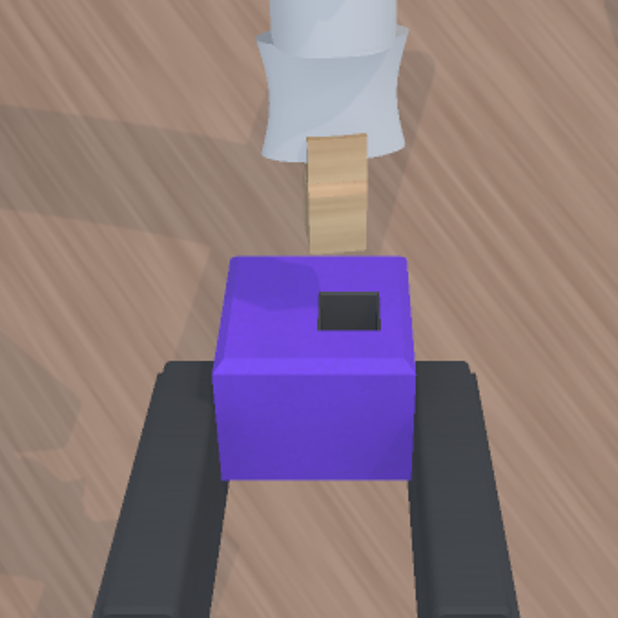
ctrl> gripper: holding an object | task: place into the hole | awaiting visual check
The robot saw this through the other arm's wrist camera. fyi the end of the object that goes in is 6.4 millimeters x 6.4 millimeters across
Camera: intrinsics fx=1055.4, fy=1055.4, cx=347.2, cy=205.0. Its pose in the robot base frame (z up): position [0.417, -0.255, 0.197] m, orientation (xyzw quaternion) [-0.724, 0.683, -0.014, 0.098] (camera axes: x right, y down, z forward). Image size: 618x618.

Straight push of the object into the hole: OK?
No. Roll the object 8.1° clockwise, as seen from its tail end. Move the object 1.7 mm to the right and 0.6 mm toward the viewer. Then push it straight in.

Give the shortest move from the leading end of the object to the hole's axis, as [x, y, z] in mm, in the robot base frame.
[-0.3, -1.7, 0.2]

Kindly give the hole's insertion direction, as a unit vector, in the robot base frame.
[-0.74, 0.03, -0.67]

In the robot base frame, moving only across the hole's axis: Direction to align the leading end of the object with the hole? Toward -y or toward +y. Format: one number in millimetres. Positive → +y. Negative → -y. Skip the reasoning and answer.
-1.7

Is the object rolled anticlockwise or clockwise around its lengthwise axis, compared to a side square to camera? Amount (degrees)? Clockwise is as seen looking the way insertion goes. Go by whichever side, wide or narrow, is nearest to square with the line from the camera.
7.3° anticlockwise

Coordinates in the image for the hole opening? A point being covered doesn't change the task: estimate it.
(349, 310)

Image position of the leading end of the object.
(334, 237)

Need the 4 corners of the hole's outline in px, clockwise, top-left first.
(321, 293), (376, 293), (377, 328), (320, 328)

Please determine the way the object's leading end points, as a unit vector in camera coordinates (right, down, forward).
[0.00, 0.84, 0.55]

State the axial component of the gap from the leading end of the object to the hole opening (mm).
10.2

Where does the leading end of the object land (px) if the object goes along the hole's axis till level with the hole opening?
(335, 307)
